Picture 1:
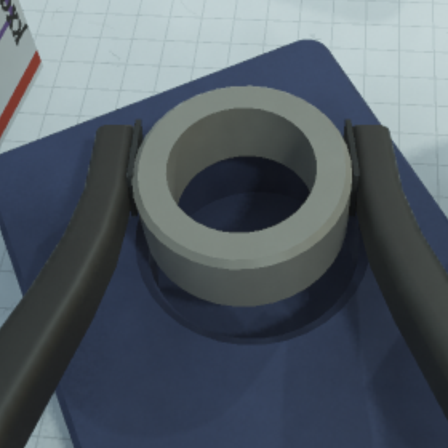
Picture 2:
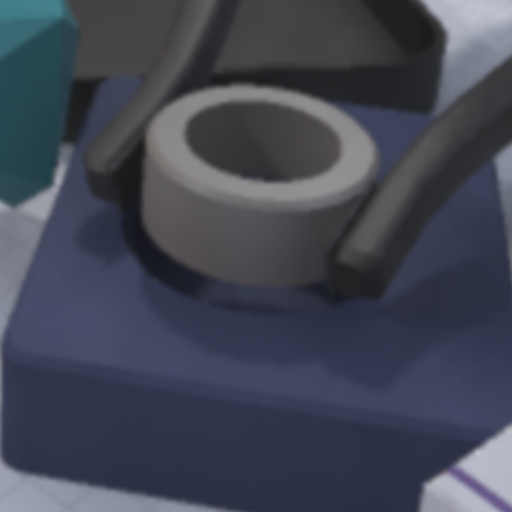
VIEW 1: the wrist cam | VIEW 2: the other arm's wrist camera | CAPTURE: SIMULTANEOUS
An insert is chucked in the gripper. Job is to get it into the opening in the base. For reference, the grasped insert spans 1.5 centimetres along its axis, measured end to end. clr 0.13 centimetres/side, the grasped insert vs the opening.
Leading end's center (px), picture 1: [245, 212]
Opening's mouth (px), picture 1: [252, 233]
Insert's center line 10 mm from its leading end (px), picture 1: [242, 182]
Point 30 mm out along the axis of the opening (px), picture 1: [244, 137]
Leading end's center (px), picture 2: [254, 217]
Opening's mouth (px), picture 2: [251, 231]
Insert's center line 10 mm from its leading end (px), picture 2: [259, 164]
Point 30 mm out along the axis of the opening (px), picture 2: [268, 71]
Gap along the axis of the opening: 4.3 mm
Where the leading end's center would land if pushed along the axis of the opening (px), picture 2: [251, 239]
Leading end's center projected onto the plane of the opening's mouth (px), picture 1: [246, 224]
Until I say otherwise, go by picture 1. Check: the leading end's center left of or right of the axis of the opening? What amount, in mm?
1.0 mm left
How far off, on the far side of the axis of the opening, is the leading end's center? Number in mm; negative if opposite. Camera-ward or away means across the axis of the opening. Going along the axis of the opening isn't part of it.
1.9
